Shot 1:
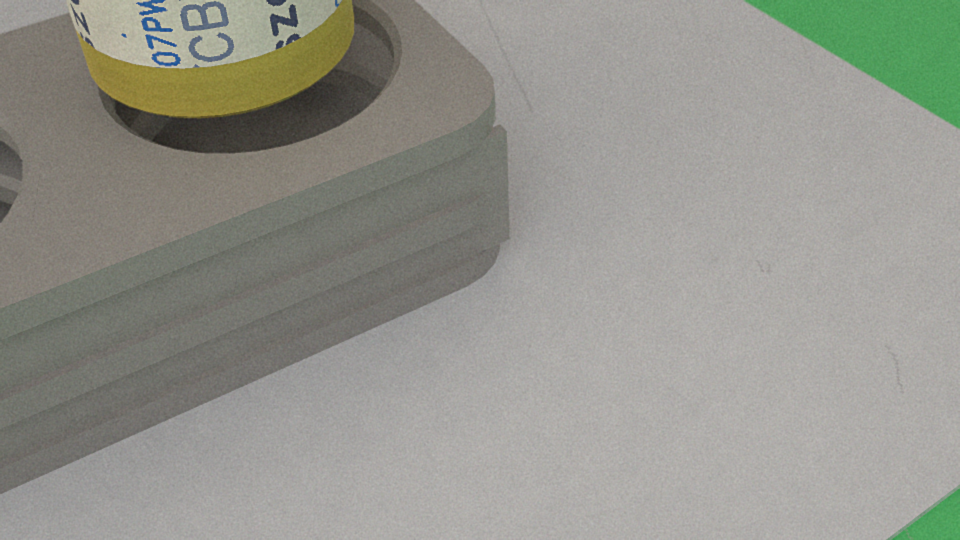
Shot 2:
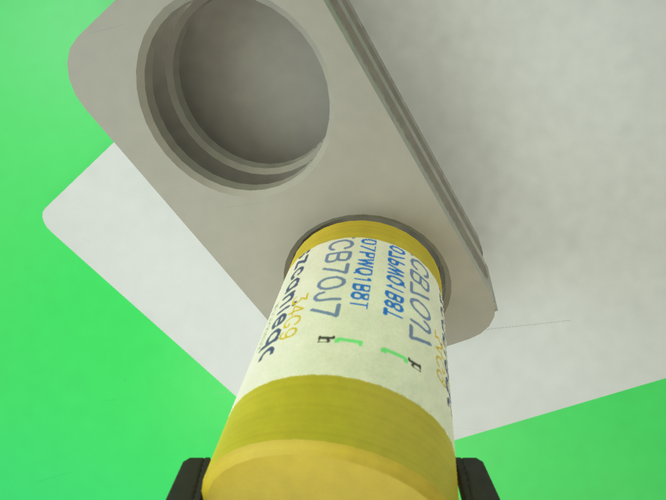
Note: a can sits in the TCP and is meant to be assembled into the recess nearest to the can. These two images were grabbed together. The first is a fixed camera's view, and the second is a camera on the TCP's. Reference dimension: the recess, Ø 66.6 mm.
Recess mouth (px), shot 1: [251, 58]
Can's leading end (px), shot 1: [223, 42]
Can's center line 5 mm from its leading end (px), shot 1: [219, 24]
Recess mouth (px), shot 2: [365, 288]
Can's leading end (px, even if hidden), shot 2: [364, 284]
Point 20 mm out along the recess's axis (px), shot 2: [360, 320]
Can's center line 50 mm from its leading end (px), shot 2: [349, 379]
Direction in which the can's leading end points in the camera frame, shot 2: [0.15, -0.53, 0.83]
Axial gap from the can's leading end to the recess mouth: 4.4 mm
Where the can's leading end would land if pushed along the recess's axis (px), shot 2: [365, 277]
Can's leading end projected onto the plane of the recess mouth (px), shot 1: [227, 59]
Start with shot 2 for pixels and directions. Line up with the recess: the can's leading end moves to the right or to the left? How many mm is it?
Right, 0.7 mm
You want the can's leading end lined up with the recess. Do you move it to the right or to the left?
Right
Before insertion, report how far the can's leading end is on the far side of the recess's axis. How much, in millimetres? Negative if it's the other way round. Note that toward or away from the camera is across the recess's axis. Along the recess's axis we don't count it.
-5.6
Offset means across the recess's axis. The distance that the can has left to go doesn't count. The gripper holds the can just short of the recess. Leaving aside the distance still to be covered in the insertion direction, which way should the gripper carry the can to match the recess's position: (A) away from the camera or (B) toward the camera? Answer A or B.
A
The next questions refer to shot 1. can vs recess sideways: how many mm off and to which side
5.5 mm, left
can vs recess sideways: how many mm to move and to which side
5.5 mm, right
